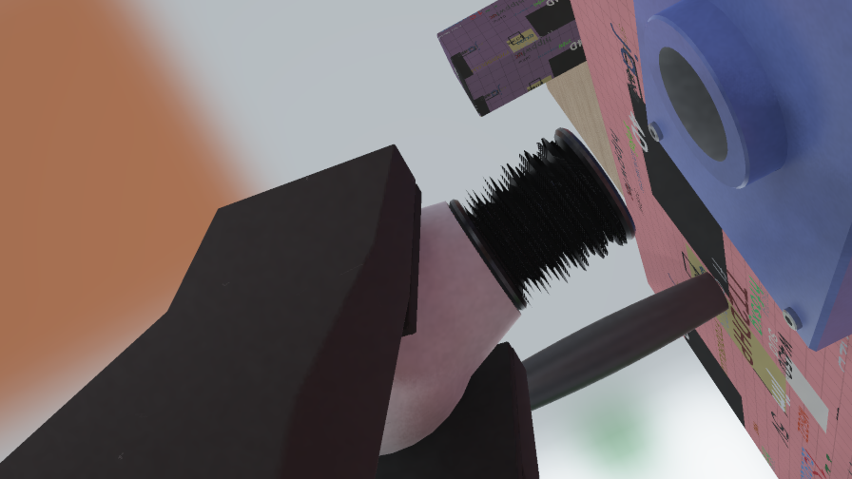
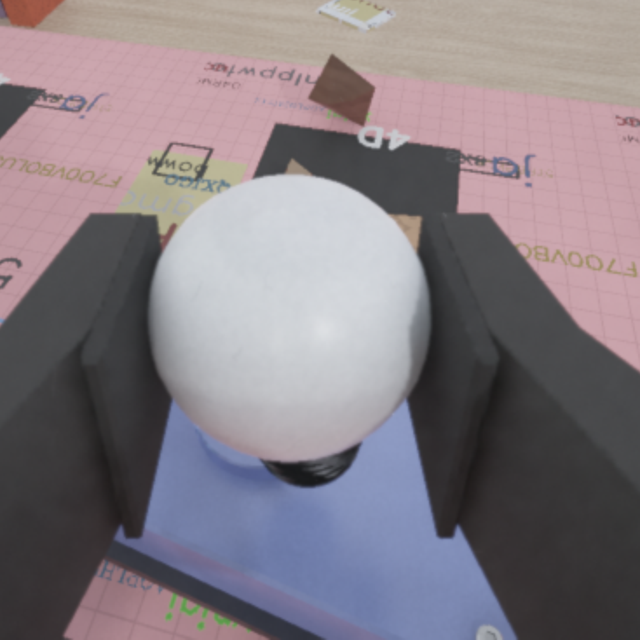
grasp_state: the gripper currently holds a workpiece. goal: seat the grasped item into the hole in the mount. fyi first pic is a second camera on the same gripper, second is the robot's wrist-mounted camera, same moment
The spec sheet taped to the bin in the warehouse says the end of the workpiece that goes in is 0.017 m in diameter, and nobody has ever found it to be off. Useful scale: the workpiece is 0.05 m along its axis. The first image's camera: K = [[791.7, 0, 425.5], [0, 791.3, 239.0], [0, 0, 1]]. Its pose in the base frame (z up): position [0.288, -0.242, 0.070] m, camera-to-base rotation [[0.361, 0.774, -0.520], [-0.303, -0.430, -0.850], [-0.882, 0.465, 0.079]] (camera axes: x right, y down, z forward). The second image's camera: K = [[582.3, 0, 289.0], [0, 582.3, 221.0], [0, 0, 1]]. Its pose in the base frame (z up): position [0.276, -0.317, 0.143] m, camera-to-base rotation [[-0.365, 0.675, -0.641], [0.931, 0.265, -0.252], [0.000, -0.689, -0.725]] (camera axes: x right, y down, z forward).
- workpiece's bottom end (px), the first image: x=598, y=180
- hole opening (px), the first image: x=691, y=104
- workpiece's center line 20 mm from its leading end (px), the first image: x=463, y=270
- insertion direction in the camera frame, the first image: [0.88, -0.47, -0.08]
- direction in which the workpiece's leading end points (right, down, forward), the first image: [0.83, -0.56, -0.07]
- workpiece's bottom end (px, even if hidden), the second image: x=308, y=432
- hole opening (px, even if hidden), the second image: x=261, y=396
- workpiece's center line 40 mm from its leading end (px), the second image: x=285, y=289
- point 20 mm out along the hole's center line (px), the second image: x=257, y=340
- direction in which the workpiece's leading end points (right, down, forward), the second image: [0.08, 0.64, 0.77]
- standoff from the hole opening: 19.1 mm
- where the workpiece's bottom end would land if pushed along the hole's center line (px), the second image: x=305, y=478
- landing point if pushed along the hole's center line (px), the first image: x=740, y=106
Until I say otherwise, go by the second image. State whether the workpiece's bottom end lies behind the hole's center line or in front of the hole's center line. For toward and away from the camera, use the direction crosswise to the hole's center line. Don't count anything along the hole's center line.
in front
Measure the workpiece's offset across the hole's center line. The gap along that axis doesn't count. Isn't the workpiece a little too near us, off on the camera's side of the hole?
Yes
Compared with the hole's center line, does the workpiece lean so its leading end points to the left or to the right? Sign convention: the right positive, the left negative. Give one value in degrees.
4.7
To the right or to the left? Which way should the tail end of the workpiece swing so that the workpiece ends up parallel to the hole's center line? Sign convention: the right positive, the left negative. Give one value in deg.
4.7
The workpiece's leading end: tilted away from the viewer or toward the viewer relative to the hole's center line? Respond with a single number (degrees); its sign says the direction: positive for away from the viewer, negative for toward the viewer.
3.8
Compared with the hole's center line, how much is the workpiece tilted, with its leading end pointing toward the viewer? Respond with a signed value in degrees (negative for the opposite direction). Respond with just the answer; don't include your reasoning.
-3.8
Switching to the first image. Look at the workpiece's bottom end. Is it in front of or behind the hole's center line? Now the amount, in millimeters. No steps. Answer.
in front, 17.3 mm
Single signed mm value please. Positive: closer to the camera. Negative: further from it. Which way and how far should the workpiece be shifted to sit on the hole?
-17.3
